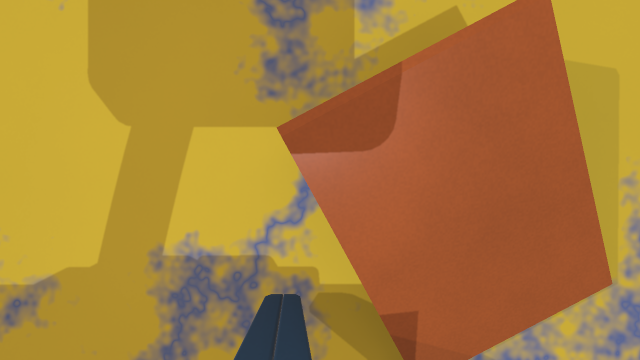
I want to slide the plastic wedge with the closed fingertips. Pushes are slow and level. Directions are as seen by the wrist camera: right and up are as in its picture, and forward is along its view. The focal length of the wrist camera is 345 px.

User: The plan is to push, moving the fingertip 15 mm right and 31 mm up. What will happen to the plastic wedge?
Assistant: It slides, and turns clockwise by about 15° (seen from above).
